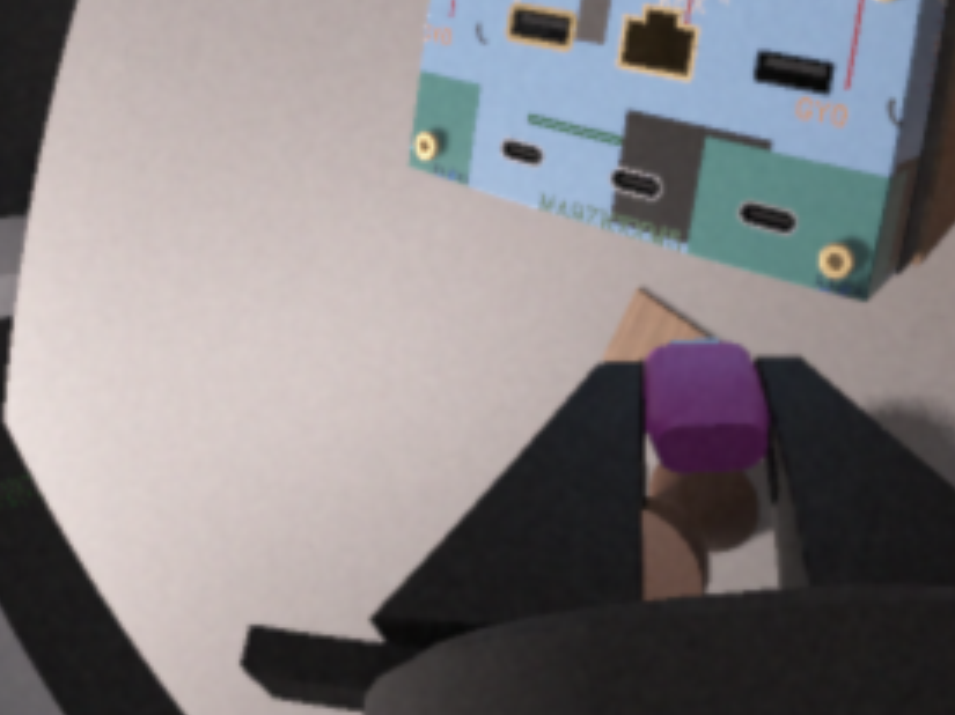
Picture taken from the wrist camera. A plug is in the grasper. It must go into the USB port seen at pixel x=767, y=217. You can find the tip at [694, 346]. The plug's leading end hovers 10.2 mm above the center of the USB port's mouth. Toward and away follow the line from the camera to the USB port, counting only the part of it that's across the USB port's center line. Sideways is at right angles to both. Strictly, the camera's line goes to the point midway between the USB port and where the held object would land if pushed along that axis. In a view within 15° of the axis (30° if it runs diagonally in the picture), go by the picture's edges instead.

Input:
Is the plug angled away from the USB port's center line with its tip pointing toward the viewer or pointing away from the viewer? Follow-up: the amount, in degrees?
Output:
Away, 21°
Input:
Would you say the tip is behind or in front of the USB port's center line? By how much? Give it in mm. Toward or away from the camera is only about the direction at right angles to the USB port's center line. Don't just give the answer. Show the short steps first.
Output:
Tip at [694, 346], USB port at [767, 217]
Gap along the axis ≈ 10.2 mm
Pushed straight in, it lands at [721, 328]
Its miss has a component of 93.4 px away from the viewer
Scale that way ≈ 5.87 px/mm
Offset = 93.4 / 5.87 = 15.9 mm
Final answer: Behind, 15.9 mm
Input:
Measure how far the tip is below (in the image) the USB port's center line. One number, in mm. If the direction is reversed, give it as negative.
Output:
11.9
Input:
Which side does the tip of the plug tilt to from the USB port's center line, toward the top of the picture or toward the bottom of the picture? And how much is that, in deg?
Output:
Up, 21°
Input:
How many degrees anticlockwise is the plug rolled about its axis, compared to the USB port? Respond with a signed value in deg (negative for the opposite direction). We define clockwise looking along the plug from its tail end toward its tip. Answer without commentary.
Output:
9
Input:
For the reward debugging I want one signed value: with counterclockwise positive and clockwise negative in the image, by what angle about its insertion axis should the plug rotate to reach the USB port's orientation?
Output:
-9°
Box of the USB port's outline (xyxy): [740, 202, 795, 232]
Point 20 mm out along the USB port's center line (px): [714, 239]
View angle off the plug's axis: 25°
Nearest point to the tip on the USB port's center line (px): [742, 228]
